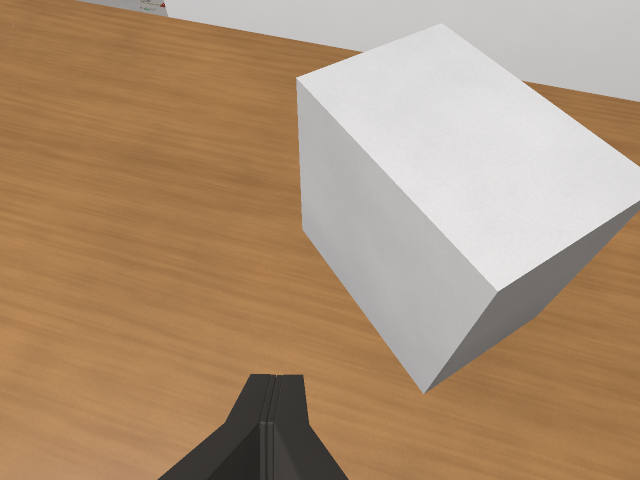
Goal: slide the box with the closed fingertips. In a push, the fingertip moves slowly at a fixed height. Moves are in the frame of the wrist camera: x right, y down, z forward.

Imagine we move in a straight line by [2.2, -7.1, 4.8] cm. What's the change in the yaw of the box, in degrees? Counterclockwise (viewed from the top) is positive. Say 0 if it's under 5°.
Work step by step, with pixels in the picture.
The push goes from [276, 411] to [352, 160].
In the picture, it goes mostly up.
The center of mass is at [432, 213]. Projected to the push's height, it's at [440, 190].
The push's line passes left of the center of mass.
Pushing up, left of the center of mass, turns it clockwise.
Answer: -16
